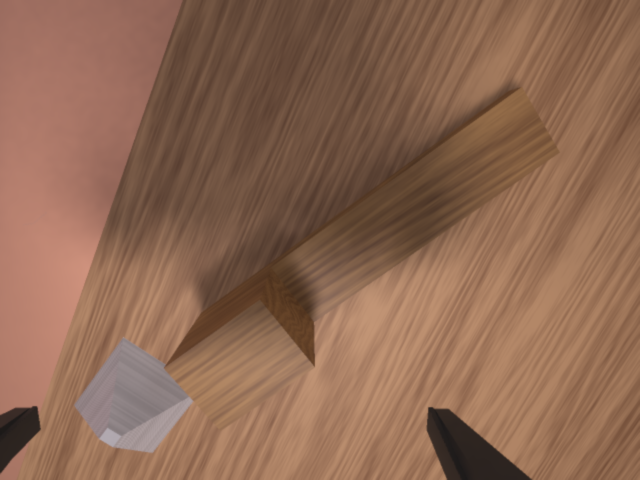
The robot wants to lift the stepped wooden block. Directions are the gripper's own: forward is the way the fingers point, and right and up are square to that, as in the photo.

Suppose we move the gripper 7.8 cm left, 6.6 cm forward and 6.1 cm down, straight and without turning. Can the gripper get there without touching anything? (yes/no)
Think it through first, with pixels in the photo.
Path of the gripper's tip: [235, 417] to [95, 442]
Height above the table: 8.4 cm to 1.8 cm
Nothing is in the way.
Answer: yes

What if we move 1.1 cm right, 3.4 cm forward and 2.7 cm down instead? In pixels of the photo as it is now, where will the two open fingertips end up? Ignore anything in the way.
[142, 421] and [426, 421]

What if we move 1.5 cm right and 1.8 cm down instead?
[101, 473] and [473, 472]

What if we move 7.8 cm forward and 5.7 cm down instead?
[159, 417] and [374, 418]
